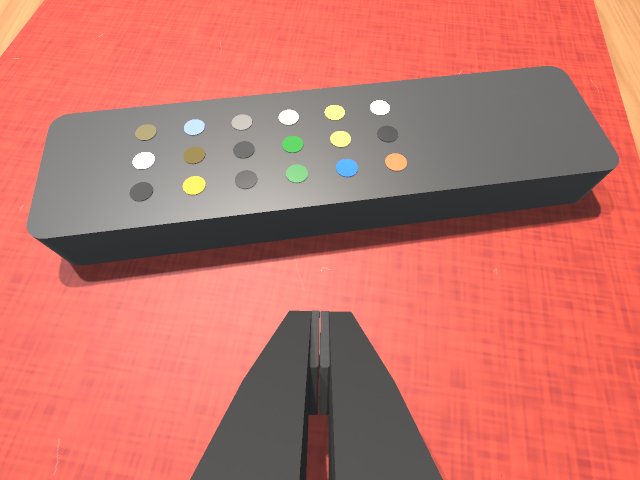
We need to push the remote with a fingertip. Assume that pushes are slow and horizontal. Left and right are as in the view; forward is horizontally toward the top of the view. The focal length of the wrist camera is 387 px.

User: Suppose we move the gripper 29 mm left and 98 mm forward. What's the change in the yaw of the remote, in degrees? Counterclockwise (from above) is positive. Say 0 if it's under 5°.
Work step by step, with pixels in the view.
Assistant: The push goes from (319, 332) to (245, 81).
In the view, it goes mostly up.
The center of mass is at (328, 159). Projected to the push's height, it's at (328, 153).
The push's line passes left of the center of mass.
Pushing up, left of the center of mass, turns it clockwise.
Answer: -38
